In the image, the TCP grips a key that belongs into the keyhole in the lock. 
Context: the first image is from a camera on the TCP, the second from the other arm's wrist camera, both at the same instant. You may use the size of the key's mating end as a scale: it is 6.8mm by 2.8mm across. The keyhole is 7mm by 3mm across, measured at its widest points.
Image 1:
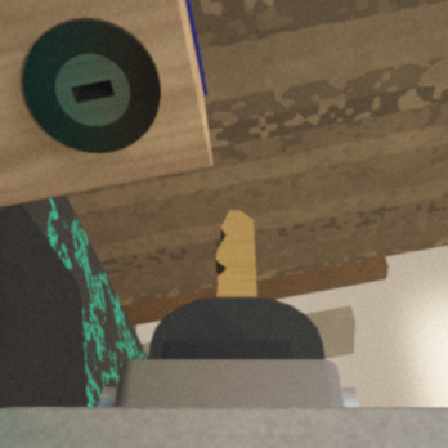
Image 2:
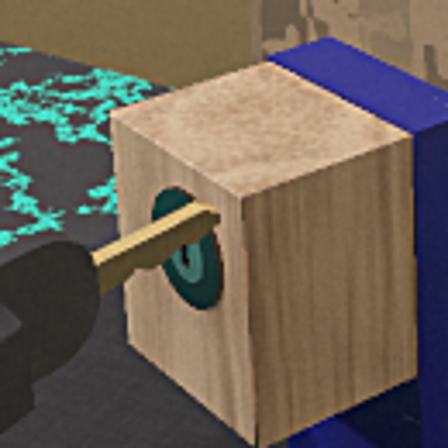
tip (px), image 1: (235, 216)
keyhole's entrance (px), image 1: (92, 91)
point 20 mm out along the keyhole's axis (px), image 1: (83, 142)
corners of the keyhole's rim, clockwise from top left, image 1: (70, 86), (110, 79), (114, 95), (75, 103)
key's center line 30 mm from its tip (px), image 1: (236, 330)
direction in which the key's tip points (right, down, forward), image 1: [0.00, -0.69, 0.72]
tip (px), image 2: (215, 214)
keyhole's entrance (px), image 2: (184, 249)
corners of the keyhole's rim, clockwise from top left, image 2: (178, 229), (187, 235), (189, 269), (181, 263)
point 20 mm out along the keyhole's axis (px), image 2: (87, 285)
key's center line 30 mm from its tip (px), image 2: (61, 293)
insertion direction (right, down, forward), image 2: [0.77, -0.21, 0.60]
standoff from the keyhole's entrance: 7.8 mm
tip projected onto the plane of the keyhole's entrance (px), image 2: (254, 199)
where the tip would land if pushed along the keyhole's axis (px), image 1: (231, 195)
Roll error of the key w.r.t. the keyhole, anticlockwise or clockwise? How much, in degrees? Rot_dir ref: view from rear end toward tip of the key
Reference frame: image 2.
clockwise, 9.4°
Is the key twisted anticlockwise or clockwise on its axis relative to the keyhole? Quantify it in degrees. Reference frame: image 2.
clockwise, 9.4°
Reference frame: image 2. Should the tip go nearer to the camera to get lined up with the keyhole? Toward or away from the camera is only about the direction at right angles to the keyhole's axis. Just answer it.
no
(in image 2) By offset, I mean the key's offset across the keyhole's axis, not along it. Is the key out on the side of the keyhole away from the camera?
No
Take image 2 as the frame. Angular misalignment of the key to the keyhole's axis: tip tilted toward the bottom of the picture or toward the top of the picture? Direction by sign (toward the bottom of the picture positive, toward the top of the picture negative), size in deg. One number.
-6.3
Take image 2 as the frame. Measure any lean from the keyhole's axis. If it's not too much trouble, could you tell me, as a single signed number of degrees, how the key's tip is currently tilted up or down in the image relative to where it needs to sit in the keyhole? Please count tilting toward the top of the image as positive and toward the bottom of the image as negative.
+6.3°
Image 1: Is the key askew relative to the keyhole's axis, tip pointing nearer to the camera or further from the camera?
nearer
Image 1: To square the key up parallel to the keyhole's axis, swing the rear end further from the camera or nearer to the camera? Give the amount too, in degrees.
nearer, 4.3°
